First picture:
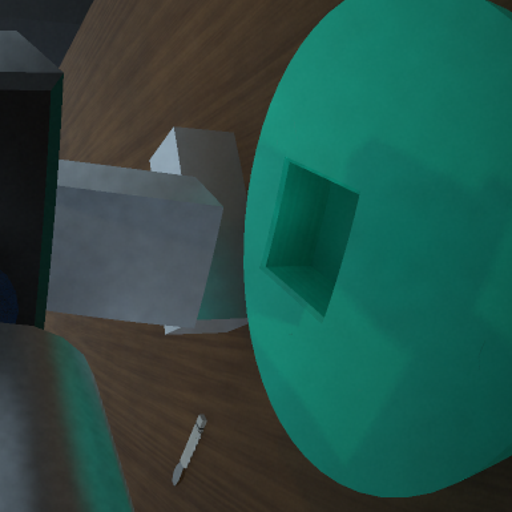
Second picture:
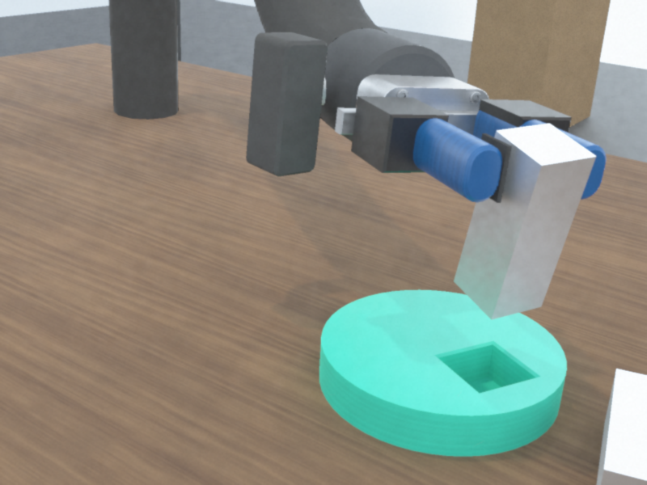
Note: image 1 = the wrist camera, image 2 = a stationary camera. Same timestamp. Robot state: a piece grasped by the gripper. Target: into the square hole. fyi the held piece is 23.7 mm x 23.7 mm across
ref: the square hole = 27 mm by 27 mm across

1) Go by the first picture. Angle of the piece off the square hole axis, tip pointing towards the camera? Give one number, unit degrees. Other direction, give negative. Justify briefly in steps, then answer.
If it were straight, the piece would be seen about 63° from end-on
It's seen about 74° from end-on
Its tail end leans 74 - 63 = 11° farther from the camera, so its tip points closer to the camera
Final answer: +11

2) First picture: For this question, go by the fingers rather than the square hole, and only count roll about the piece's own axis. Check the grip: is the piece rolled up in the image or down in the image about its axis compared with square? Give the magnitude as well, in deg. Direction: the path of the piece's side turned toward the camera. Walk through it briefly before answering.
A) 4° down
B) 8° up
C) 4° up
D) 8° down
Across its tip, its midline runs from (183, 301) to (208, 190)
Square in the fingers, that would run from (182, 297) to (209, 192)
So it's rolled about 8° up in the image
Final answer: B

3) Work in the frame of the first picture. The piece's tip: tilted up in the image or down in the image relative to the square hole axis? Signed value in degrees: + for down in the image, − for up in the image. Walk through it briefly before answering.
Tip at (196, 247)
20 mm back along its center line: (99, 235)
If it were straight, that would be at (102, 244)
The difference has a component of 8.9 px up in the image
At about 5.18 px/mm, that's 8.9 / 5.18 = 1.7 mm
Its tail end leans asin(1.7 / 20) = 5° that way, so its tip points down in the image
Final answer: +5

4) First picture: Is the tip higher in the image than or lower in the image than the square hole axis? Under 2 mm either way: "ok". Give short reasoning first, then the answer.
Tip at (196, 247), square hole at (304, 235)
Gap along the axis ≈ 29.3 mm
Pushed straight in, it lands at (308, 248)
Its miss has a component of 13.4 px down in the image
Scale that way ≈ 4.55 px/mm
Offset = 13.4 / 4.55 = 2.9 mm
Final answer: lower

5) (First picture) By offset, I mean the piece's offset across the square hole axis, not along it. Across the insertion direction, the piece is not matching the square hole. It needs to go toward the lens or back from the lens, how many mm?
Back from the lens, 1.6 mm.

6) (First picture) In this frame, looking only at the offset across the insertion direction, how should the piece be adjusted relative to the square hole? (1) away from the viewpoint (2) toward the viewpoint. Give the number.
1
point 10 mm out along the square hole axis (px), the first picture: (270, 234)
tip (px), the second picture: (497, 293)
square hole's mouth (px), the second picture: (486, 365)
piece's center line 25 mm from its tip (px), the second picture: (514, 239)
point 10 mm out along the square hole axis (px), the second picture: (490, 343)
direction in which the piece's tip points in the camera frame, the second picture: [-0.14, 0.82, 0.56]
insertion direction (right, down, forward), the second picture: [-0.05, 0.92, 0.40]
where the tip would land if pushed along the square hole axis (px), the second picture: (487, 361)

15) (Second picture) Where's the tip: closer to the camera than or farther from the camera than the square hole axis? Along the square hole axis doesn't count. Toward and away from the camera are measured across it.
farther

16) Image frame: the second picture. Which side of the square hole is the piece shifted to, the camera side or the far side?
The far side, 3.4 mm.
